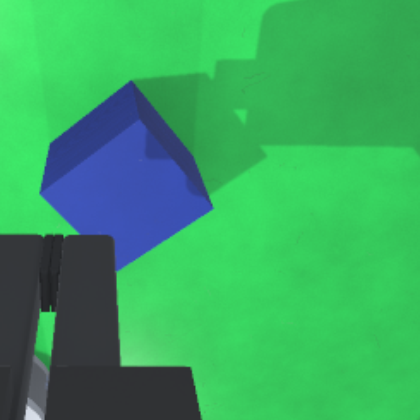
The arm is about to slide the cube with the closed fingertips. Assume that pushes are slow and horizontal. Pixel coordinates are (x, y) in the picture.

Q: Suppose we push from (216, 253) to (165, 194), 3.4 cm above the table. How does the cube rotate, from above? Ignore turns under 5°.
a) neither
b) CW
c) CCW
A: c
